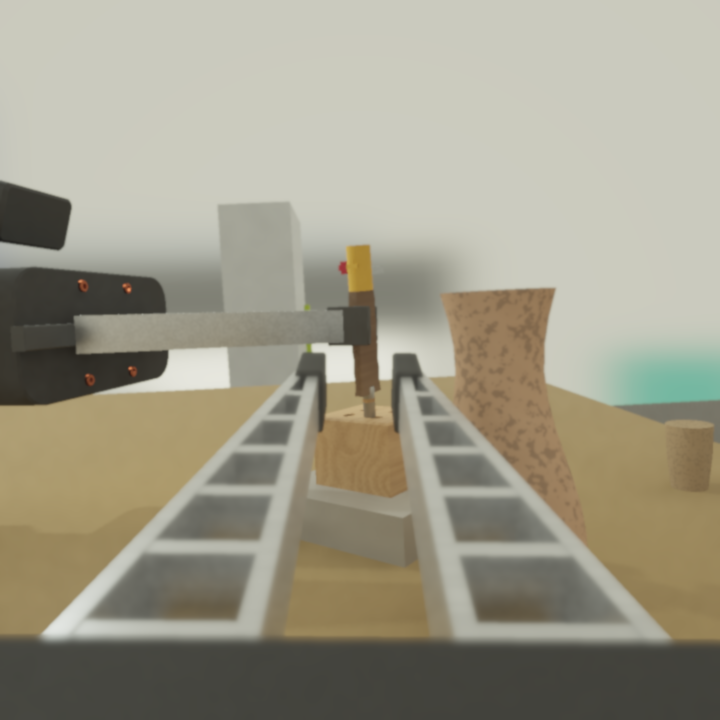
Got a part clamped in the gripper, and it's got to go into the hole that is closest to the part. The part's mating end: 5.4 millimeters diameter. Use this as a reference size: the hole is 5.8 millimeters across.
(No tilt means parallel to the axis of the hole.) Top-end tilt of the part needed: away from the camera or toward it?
The top end needs tilting 5° away from the camera.
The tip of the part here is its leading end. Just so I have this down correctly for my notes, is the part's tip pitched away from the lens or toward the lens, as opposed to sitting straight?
Away
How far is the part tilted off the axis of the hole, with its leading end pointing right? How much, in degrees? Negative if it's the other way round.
1
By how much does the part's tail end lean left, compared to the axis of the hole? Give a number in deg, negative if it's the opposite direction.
1
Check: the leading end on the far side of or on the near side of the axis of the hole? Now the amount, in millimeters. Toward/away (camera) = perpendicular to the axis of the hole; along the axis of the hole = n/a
Can't tell exactly from this view: somewhere between 4 mm to the near side and 6 mm to the far side. I'd look again from closer, or from another side.
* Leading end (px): [369, 416]
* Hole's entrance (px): [376, 417]
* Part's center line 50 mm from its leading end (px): [361, 301]
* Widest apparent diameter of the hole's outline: 13 px
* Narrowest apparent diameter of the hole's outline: 2 px
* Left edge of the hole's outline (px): [369, 417]
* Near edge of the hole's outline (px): [376, 418]
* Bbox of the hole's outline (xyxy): [369, 416, 383, 418]
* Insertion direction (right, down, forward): [0.05, 1.00, 0.08]
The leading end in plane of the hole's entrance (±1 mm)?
Yes
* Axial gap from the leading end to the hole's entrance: 0 mm
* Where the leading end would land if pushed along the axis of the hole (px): [369, 417]
